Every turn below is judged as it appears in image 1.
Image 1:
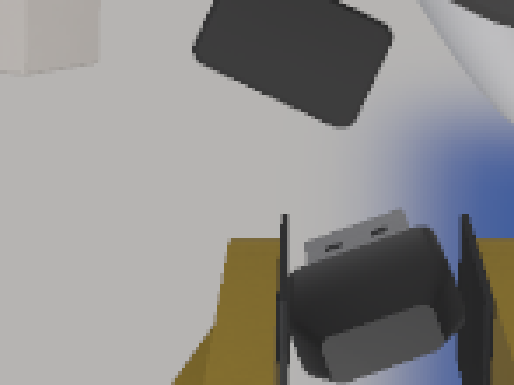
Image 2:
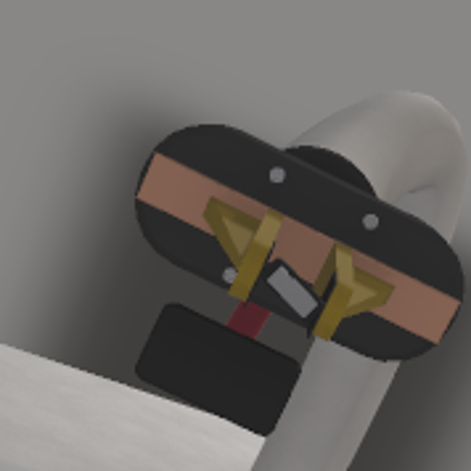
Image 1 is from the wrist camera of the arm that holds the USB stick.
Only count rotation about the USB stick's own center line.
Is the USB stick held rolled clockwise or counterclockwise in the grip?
Counterclockwise
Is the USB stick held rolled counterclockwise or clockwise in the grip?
Counterclockwise
